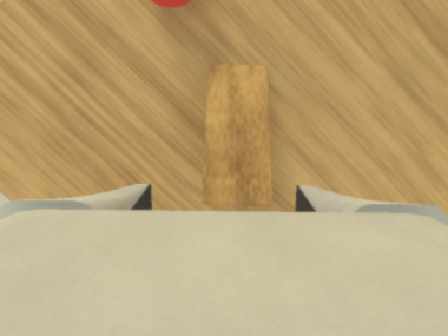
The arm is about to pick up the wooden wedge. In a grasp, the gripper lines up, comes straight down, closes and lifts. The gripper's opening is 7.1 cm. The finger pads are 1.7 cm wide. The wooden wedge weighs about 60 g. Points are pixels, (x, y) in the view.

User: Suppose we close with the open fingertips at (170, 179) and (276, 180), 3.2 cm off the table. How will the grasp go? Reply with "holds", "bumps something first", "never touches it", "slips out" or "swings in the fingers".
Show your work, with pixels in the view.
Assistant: Way in: clear.
The fingers overlap it by 1.7 cm from their tips.
Width at the pads: 4.4 cm
Once gripped, the pads press on it head-on.
Weight: about 60 g
Center of mass: (236, 143), 2.2 cm horizontally from the middle of where it's gripped
The pads can hold that.
Answer: holds
